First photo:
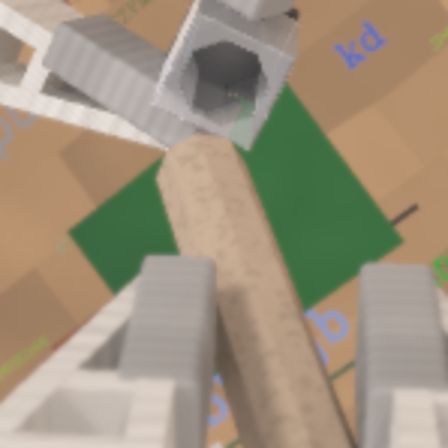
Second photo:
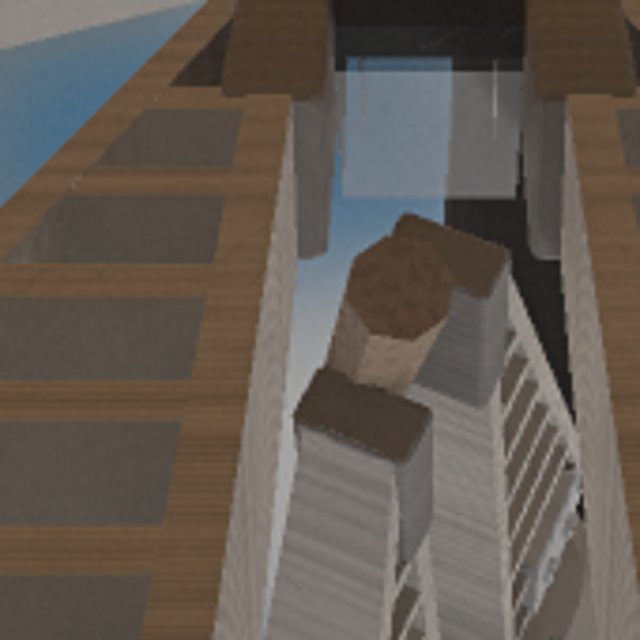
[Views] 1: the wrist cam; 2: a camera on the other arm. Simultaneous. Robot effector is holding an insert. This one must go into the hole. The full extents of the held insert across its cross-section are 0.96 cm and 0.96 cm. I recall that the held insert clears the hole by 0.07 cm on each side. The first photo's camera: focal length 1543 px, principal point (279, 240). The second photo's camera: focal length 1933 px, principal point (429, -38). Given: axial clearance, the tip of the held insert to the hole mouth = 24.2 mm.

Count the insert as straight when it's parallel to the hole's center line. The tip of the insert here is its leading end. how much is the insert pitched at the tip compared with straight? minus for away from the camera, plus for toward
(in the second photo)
+20°

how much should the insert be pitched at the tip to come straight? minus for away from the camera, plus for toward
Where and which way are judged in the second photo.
-20°

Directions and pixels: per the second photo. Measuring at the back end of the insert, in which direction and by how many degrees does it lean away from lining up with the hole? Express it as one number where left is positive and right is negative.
+5°

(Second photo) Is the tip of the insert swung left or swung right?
It's swung right.
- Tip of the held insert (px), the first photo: (200, 170)
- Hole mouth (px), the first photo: (223, 83)
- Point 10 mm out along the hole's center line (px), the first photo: (219, 109)
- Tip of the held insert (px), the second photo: (400, 287)
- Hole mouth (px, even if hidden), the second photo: (429, 131)
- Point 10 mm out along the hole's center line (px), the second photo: (429, 199)
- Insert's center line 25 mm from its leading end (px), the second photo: (380, 336)
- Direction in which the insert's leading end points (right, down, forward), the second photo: [0.10, -0.36, -0.93]
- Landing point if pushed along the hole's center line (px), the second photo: (397, 133)
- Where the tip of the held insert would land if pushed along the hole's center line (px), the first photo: (213, 100)
